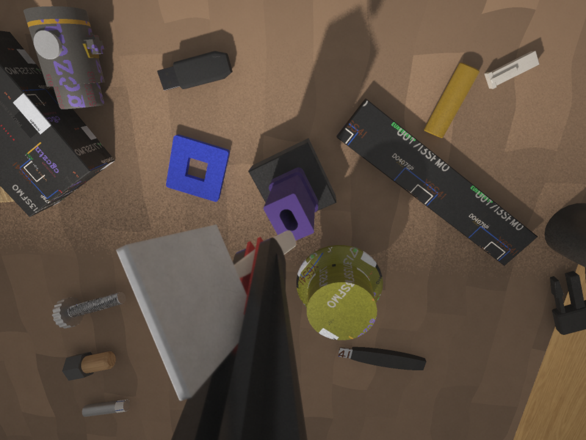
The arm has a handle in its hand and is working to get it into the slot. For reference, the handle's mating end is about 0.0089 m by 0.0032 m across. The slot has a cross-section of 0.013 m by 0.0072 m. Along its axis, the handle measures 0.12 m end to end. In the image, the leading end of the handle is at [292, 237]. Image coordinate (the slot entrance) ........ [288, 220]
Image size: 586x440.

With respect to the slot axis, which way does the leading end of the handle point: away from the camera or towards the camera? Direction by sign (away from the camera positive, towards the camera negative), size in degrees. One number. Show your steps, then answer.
Leading end at [292, 237]
50 mm back along its center line: [263, 255]
If it were straight, that would be at [282, 294]
The difference has a component of 30.8 px towards the camera
At about 2.3 px/mm, that's 30.8 / 2.3 = 13.4 mm
Its tail end leans asin(13.4 / 50) = 16° that way, so its leading end points away from the camera
Answer: +16
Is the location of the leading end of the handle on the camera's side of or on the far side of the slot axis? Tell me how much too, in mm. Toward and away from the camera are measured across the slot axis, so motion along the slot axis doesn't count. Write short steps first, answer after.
Leading end at [292, 237], slot at [288, 220]
Gap along the axis ≈ 10.9 mm
Pushed straight in, it lands at [293, 228]
Its miss has a component of 7.6 px away from the camera
Scale that way ≈ 1.72 px/mm
Offset = 7.6 / 1.72 = 4.4 mm
Answer: far side, 4.4 mm
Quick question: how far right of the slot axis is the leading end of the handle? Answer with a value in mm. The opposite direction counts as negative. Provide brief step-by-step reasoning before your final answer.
Leading end at [292, 237], slot at [288, 220]
Gap along the axis ≈ 10.9 mm
Pushed straight in, it lands at [293, 228]
Its miss has a component of 6.6 px right
Scale that way ≈ 1.87 px/mm
Offset = 6.6 / 1.87 = 3.5 mm
Answer: +3.5
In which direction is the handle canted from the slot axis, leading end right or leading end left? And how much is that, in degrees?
right, 11°
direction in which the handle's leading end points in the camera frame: [0.21, -0.07, 0.97]
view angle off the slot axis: 23°
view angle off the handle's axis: 14°
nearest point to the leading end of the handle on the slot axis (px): [287, 228]
